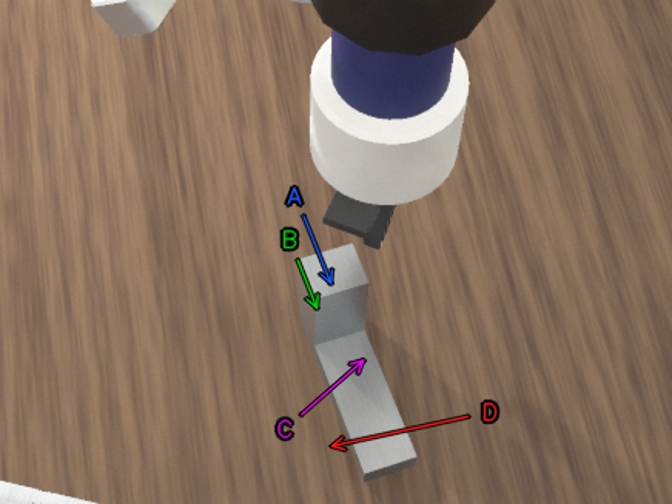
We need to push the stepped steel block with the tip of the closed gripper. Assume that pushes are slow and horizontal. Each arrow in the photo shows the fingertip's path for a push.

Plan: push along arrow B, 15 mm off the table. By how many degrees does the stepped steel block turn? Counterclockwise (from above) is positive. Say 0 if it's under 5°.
0
